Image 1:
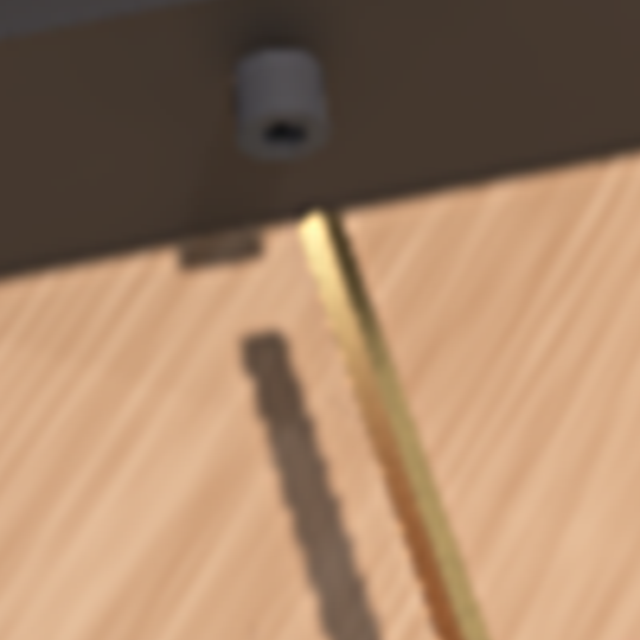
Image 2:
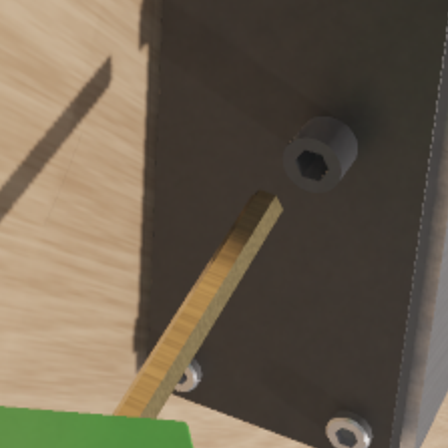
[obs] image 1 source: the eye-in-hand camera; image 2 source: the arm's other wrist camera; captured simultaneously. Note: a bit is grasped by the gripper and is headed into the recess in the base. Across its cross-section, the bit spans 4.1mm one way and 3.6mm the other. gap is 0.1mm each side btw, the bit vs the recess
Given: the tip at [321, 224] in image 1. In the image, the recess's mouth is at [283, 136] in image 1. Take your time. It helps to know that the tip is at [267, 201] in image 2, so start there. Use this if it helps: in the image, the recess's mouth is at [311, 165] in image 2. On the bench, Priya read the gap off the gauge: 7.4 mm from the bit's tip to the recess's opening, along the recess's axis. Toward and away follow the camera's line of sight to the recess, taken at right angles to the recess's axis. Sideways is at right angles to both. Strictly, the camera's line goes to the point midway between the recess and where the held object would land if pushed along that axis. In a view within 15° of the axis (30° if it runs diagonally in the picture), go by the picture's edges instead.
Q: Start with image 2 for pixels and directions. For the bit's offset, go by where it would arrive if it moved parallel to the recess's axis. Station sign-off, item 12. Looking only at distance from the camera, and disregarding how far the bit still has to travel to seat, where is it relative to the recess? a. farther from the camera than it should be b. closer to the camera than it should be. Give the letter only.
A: a
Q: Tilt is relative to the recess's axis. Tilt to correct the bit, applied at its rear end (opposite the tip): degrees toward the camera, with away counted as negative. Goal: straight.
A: 10°
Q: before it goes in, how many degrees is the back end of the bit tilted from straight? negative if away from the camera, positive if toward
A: -10°
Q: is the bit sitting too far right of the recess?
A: no
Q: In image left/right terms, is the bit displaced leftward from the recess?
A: Yes
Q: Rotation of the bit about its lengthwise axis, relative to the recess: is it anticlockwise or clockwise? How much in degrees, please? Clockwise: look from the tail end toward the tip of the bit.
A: 5° clockwise
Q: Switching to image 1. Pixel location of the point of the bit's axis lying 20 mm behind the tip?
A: [395, 441]
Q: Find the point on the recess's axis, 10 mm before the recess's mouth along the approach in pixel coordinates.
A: [294, 242]
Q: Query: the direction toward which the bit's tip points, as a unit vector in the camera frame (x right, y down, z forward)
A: [-0.33, -0.76, 0.56]
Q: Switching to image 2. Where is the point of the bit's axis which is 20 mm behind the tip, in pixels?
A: [195, 317]
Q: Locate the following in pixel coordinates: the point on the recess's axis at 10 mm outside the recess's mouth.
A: [280, 205]
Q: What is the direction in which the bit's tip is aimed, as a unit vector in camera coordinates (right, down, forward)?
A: [0.50, -0.53, 0.69]
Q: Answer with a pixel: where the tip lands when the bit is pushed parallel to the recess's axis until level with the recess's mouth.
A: [290, 172]
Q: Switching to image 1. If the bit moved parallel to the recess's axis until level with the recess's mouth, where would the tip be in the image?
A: [312, 147]
